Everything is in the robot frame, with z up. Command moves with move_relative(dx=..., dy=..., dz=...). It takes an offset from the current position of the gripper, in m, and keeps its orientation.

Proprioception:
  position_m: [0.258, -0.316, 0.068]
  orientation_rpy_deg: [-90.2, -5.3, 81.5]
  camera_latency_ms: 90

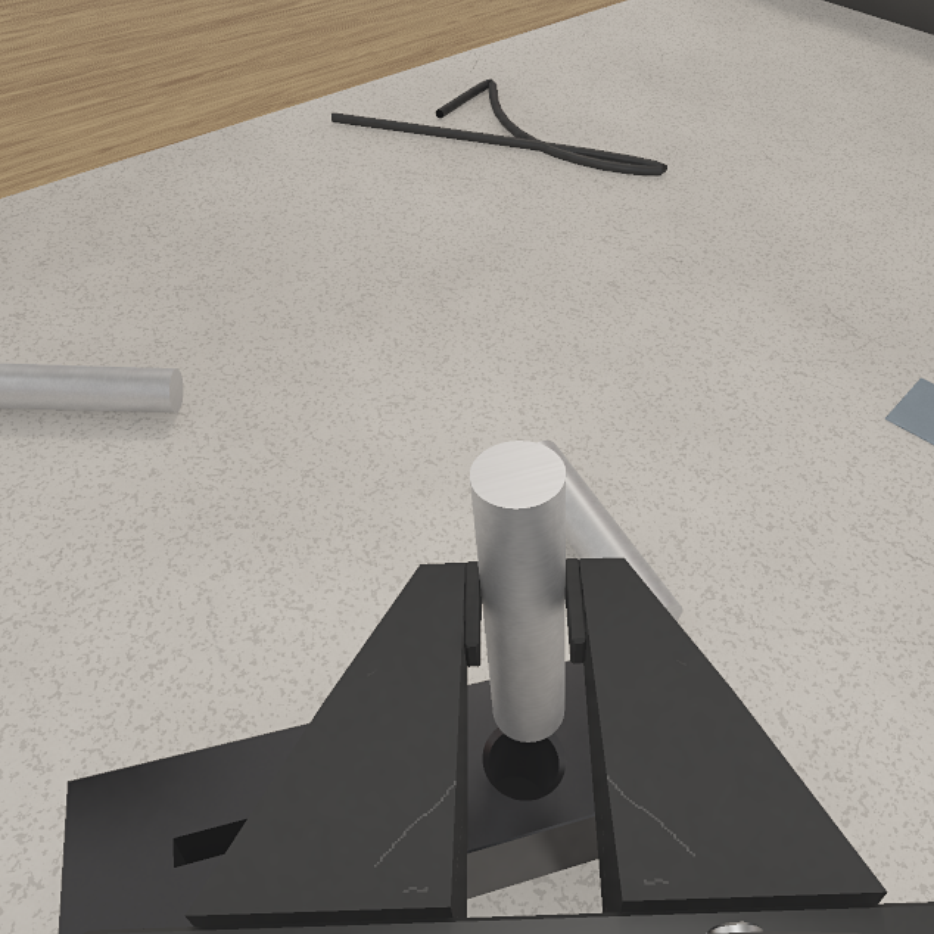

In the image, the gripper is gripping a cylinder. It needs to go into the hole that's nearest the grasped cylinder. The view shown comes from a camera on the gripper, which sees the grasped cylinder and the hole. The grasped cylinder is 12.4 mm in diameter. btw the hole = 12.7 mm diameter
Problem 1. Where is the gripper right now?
[0.258, -0.316, 0.068]

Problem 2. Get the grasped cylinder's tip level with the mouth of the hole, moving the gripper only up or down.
move_relative(dx=0.000, dy=0.000, dz=-0.010)

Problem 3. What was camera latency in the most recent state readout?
90 ms
